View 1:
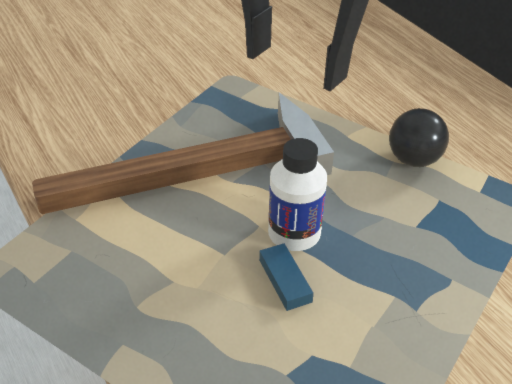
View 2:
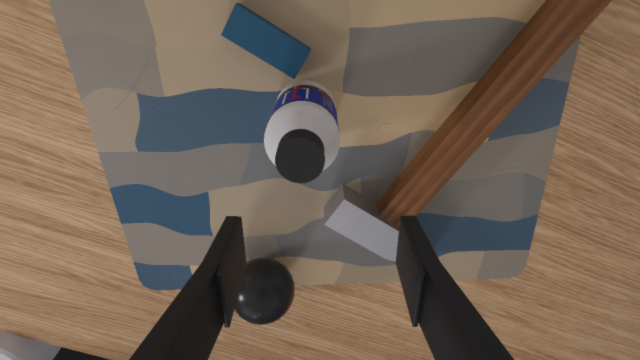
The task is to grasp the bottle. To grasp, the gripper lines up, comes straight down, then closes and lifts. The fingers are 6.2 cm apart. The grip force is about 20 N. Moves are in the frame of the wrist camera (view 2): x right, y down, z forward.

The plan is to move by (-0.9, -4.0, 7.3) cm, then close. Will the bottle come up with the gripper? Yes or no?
Yes
